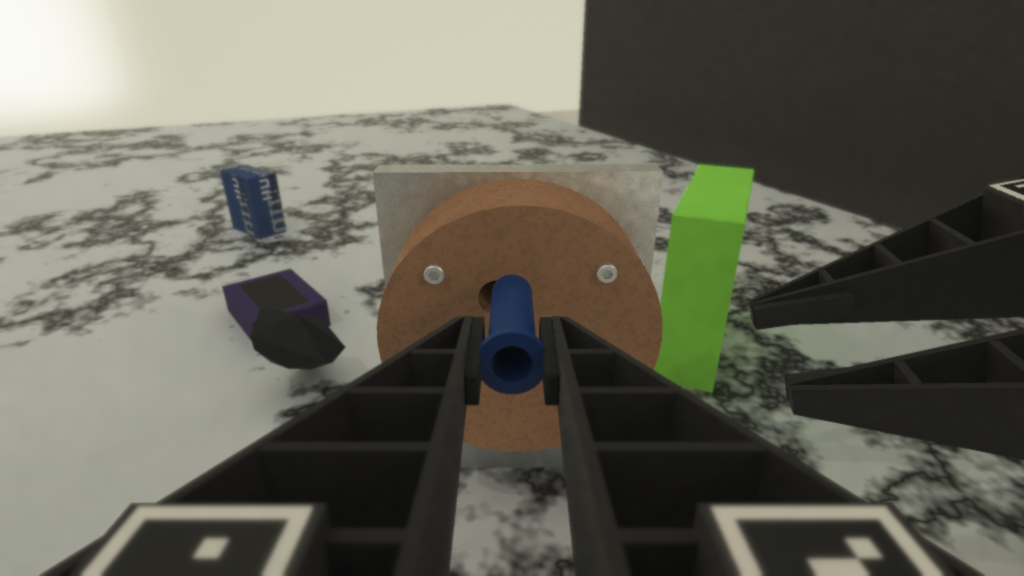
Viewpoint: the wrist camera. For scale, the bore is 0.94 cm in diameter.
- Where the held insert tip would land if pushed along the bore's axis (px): (511, 281)

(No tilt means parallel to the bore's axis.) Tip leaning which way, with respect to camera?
Away from the camera.

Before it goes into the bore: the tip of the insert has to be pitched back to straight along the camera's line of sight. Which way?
Toward the lens
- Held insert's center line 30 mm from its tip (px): (511, 357)

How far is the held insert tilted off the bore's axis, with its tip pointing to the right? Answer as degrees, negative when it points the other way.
0.9
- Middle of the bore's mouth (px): (497, 297)

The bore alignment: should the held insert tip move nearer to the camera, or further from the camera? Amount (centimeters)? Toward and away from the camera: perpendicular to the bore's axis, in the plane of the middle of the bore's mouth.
Further, 0.45 cm

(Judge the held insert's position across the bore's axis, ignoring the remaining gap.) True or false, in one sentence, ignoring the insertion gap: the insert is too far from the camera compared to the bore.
False, it is not too far from the camera.
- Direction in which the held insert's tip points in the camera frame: [0.00, -0.37, 0.93]
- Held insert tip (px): (511, 293)
